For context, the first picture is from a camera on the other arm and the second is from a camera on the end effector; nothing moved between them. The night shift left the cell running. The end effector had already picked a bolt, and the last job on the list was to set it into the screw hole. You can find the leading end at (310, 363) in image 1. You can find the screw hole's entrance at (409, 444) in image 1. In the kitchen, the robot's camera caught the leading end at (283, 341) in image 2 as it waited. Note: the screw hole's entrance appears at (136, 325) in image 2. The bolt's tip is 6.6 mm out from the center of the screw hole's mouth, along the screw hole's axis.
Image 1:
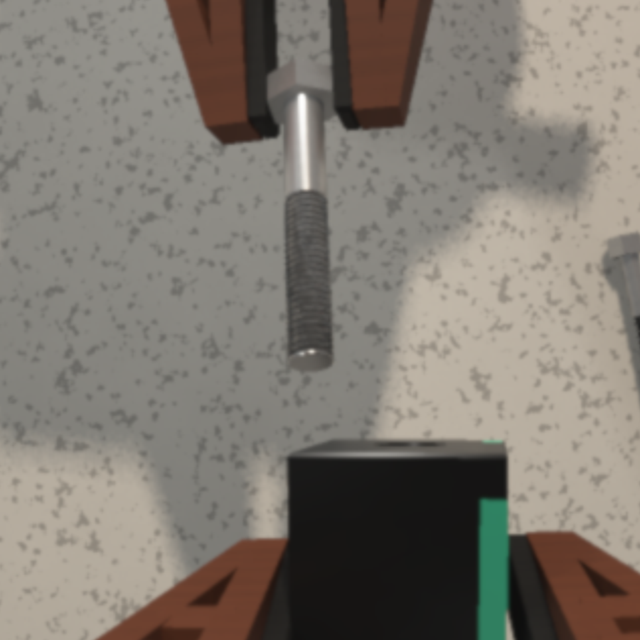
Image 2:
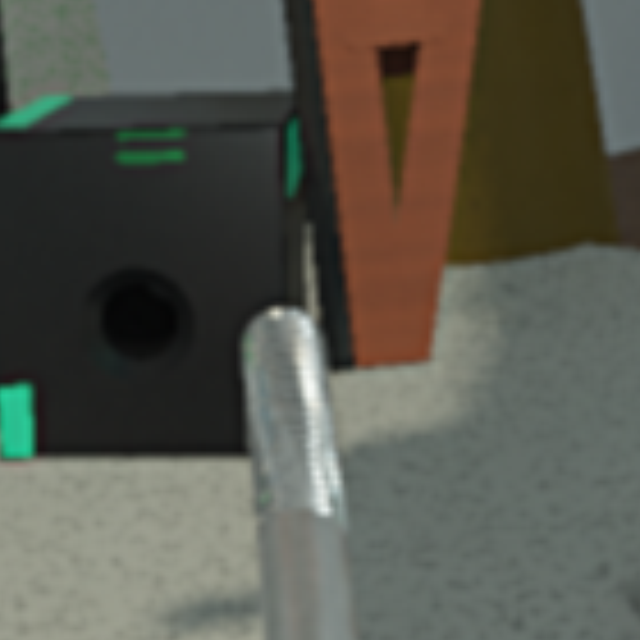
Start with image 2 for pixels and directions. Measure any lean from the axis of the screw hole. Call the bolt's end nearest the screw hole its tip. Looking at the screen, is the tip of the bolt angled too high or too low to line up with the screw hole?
Too high
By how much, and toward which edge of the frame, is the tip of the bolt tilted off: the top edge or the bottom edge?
21° toward the top edge
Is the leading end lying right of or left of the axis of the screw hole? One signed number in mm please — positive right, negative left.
8.0
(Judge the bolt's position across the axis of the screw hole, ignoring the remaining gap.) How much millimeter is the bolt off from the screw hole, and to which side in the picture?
8.0 mm to the right
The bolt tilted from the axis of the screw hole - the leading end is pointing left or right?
left
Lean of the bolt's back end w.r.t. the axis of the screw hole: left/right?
right
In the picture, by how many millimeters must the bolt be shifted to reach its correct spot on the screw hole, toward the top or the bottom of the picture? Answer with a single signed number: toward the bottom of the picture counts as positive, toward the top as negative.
+0.7 mm
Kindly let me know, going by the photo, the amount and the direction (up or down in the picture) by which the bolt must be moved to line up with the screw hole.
Down, 0.7 mm
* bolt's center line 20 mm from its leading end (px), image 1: (304, 163)
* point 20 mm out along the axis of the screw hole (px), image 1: (407, 199)
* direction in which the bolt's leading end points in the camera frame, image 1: [0.05, 0.95, -0.31]
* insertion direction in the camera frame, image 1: [0.01, 1.00, 0.06]
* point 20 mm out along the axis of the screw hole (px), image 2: (79, 416)
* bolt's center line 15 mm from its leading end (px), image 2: (301, 531)
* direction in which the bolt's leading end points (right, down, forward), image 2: [-0.01, -0.60, 0.80]
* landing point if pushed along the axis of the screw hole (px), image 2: (290, 315)
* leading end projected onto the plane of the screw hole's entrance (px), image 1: (311, 444)
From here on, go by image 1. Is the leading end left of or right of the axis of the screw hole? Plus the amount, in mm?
left, 8.0 mm
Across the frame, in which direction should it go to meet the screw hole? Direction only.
right
